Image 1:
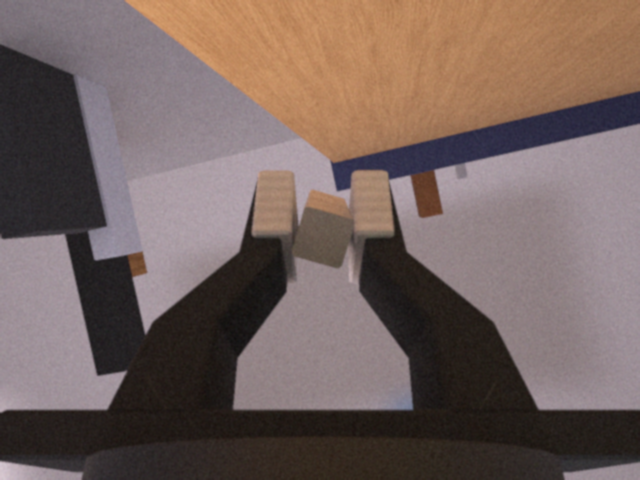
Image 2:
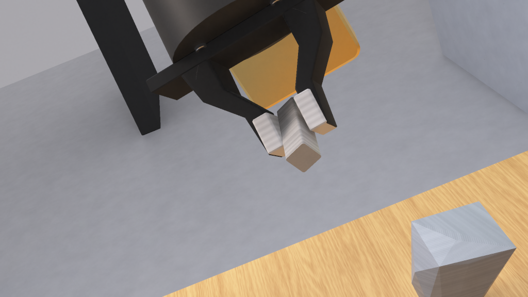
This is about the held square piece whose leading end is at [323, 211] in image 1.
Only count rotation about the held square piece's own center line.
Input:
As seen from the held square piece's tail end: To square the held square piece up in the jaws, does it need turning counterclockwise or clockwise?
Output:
counterclockwise
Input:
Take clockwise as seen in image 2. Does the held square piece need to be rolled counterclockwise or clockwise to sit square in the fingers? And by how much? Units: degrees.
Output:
16 degrees clockwise
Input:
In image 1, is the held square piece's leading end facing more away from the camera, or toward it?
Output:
away
